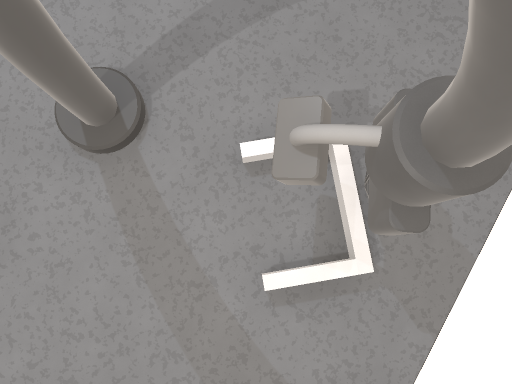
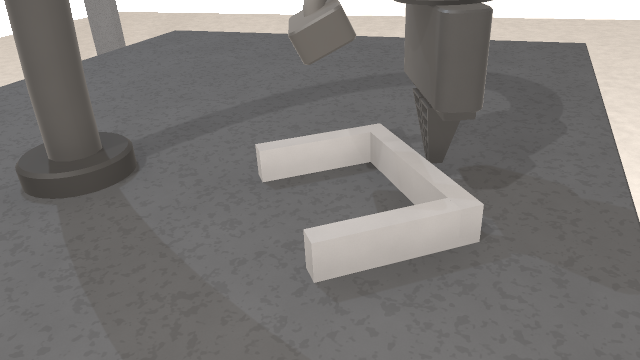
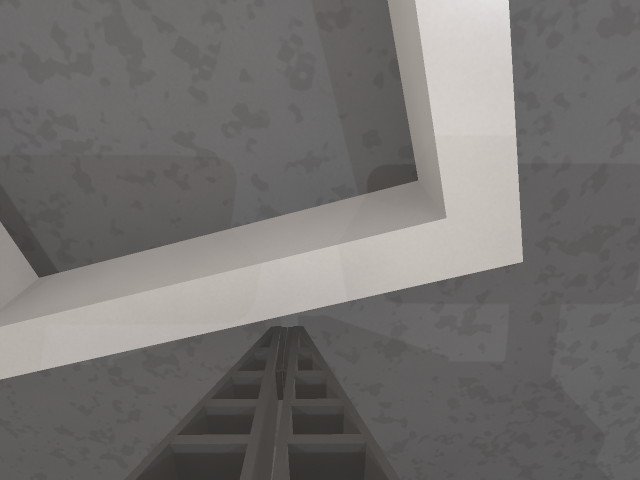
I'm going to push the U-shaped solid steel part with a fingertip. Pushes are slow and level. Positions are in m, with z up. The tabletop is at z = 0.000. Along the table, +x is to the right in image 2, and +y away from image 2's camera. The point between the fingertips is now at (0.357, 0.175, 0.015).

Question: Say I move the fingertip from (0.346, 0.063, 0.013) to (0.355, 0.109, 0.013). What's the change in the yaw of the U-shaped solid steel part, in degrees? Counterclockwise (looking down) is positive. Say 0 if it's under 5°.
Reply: 12
